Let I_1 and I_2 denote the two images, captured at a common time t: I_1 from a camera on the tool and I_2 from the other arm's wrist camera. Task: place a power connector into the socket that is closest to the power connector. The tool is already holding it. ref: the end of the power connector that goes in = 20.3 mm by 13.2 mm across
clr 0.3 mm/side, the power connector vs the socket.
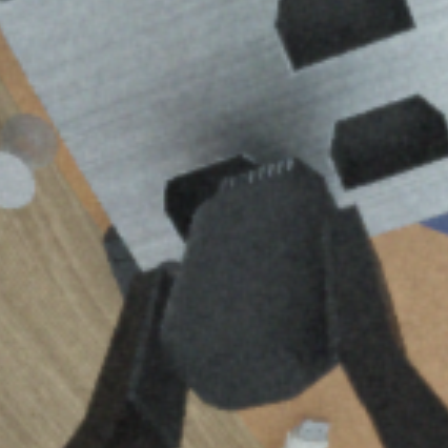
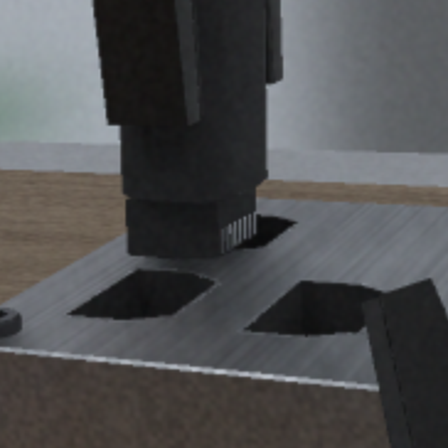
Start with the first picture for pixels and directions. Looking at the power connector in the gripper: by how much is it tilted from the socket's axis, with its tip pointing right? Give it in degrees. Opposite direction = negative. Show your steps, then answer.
Tip at (272, 198)
30 mm back along its center line: (255, 313)
If it were straight, that would be at (266, 313)
The difference has a component of 10.5 px left
At about 7.07 px/mm, that's 10.5 / 7.07 = 1.5 mm
Its tail end leans asin(1.5 / 30) = 3° that way, so its tip points right
Answer: 3
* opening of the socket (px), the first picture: (218, 198)
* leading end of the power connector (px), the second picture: (197, 243)
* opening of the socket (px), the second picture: (239, 232)
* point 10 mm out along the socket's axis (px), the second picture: (236, 169)
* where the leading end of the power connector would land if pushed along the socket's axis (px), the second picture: (197, 247)
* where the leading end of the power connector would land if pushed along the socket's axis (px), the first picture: (272, 196)
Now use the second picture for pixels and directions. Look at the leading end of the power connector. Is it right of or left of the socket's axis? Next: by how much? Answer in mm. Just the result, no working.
6.5 mm left
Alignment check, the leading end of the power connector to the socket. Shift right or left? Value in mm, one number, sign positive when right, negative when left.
6.5
